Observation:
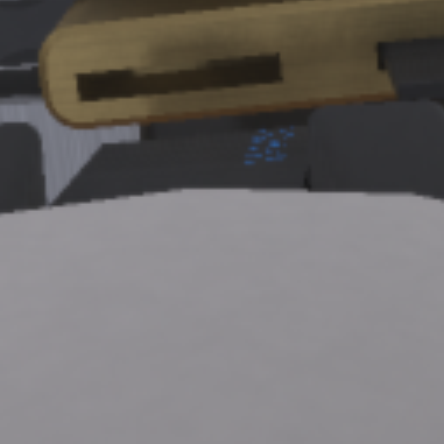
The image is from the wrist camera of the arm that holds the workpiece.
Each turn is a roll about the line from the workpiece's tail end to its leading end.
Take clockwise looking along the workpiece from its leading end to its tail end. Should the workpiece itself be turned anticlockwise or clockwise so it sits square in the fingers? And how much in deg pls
anticlockwise, 4°
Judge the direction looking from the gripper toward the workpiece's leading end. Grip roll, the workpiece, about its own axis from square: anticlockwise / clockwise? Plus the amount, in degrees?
anticlockwise, 4°
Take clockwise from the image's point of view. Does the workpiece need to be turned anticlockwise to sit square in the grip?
no
